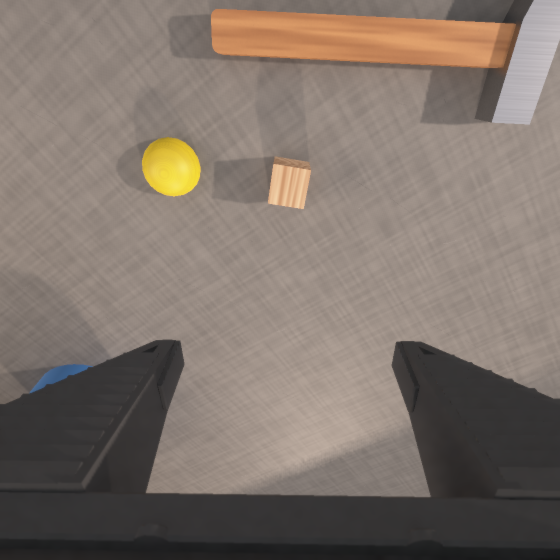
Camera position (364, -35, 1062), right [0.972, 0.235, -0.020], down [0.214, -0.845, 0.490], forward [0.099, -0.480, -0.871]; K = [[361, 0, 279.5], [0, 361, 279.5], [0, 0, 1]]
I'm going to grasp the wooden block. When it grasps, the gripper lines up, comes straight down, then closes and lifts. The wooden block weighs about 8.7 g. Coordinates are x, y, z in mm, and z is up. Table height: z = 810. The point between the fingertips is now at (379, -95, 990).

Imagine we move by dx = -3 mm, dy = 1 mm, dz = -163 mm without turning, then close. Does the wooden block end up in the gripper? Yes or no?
Yes
